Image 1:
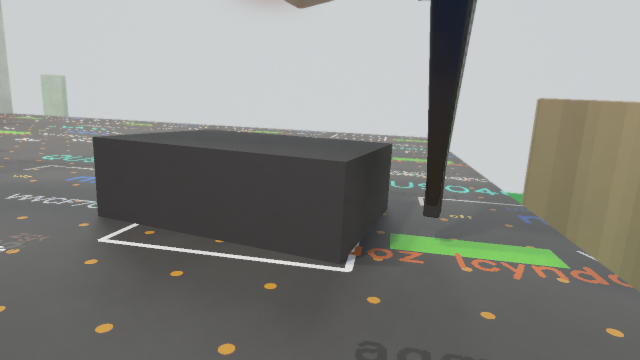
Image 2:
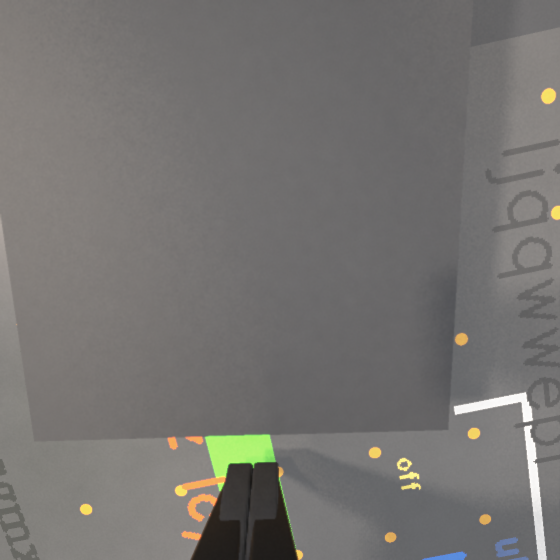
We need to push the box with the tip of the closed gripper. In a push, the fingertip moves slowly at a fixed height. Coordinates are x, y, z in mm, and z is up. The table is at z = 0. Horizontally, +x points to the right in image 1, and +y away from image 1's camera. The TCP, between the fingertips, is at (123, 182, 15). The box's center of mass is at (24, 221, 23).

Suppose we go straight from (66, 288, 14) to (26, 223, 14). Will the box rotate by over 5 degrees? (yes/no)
no
